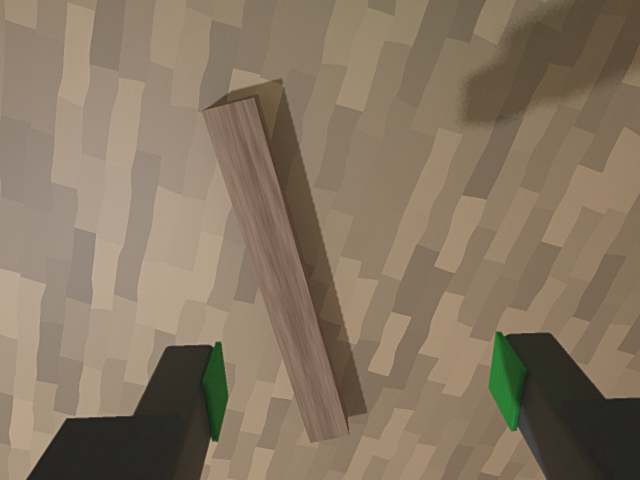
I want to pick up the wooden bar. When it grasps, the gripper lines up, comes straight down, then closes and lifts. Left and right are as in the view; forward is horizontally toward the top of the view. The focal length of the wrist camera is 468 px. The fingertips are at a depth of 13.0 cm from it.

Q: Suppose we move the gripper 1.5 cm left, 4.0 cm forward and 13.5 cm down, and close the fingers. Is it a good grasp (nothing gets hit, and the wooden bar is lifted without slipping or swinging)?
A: No.

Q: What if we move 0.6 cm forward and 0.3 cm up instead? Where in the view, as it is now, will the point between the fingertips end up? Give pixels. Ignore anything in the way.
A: [360, 355]

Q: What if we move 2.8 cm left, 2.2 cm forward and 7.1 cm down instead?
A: [273, 207]

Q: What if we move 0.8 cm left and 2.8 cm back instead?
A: [328, 442]
